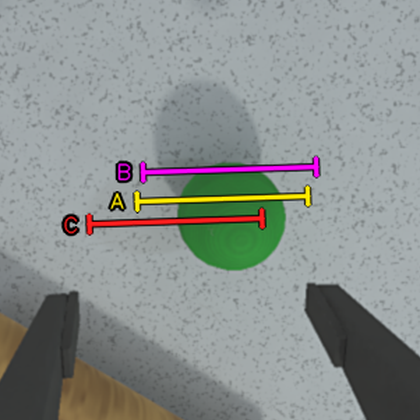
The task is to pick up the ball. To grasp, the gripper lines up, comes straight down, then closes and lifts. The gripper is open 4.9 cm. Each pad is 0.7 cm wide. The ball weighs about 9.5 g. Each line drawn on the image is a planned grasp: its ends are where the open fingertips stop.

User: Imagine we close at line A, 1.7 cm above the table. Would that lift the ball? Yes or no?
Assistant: Yes
